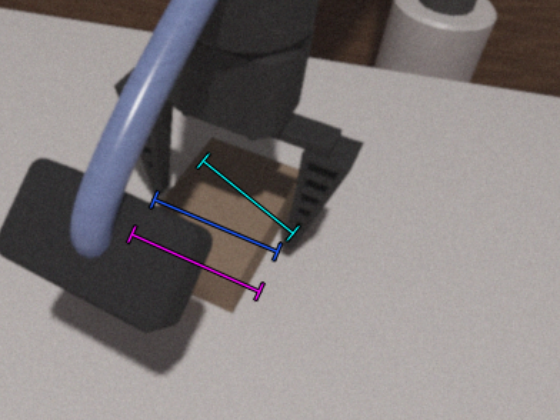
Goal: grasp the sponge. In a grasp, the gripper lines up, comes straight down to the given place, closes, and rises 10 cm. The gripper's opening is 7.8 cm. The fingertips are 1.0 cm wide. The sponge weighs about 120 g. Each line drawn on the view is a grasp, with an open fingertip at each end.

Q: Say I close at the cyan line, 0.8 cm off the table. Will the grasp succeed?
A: Yes.
